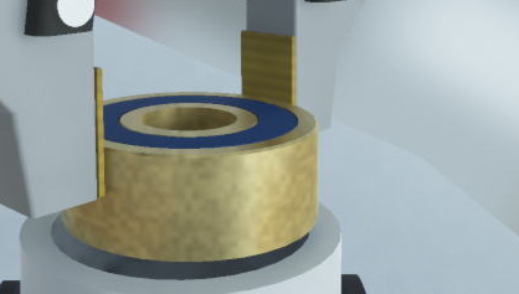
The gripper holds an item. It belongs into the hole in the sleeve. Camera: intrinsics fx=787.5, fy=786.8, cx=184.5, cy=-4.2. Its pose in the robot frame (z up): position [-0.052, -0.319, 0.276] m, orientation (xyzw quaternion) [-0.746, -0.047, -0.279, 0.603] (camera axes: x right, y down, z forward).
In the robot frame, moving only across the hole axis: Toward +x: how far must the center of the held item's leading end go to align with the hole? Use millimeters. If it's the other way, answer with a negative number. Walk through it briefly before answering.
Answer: Move to the right ≈ -1.2 mm, along [0.84, -0.26, 0.48]
Move away from the viewer ≈ -0.1 mm, along [0.32, 0.95, -0.04]
x: -1.2 × 0.84 + -0.1 × 0.32 = -1.0 mm
Answer: -1.0
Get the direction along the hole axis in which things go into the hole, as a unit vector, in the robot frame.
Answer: [0.44, -0.19, -0.88]
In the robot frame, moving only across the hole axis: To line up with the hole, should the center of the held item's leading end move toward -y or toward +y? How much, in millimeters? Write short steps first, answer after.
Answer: Move to the right ≈ -1.2 mm, along [0.84, -0.26, 0.48]
Move away from the viewer ≈ -0.1 mm, along [0.32, 0.95, -0.04]
y: -1.2 × -0.26 + -0.1 × 0.95 = 0.2 mm
Answer: +y, 0.2 mm
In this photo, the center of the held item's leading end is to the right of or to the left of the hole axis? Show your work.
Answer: Leading end at (189, 208), hole at (180, 222)
Gap along the axis ≈ 1.9 mm
Pushed straight in, it lands at (189, 222)
Its miss has a component of 9.0 px to the right
Scale that way ≈ 7.68 px/mm
Offset = 9.0 / 7.68 = 1.2 mm
Answer: Right
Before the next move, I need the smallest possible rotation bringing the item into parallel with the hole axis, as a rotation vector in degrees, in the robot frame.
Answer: [0, 0, 0]
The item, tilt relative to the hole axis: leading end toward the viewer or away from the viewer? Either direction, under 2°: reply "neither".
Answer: neither
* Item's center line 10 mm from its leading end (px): (188, 132)
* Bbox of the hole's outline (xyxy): [50, 181, 309, 279]
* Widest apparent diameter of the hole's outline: 259 px
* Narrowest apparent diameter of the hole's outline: 98 px
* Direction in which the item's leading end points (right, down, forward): [0.01, 1.00, 0.09]
